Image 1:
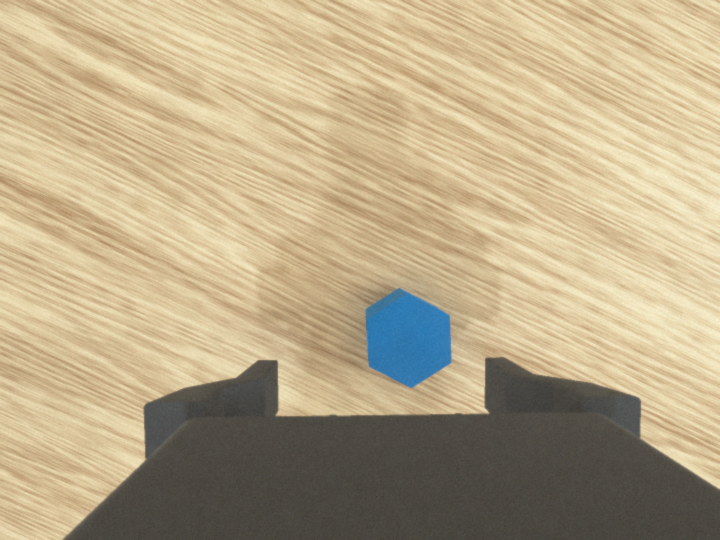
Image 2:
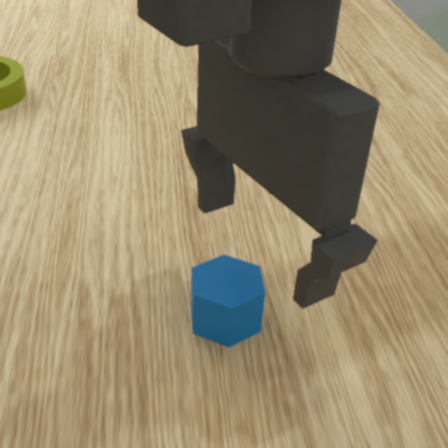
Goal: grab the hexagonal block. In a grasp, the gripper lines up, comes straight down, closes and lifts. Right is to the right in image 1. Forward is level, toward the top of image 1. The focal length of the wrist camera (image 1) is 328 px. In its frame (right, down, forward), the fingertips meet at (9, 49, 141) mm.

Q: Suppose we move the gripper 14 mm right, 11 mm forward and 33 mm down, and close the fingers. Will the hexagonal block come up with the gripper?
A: No.

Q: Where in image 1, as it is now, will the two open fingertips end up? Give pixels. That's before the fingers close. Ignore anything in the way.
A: (319, 340) and (487, 338)

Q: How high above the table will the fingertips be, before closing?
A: 36 mm
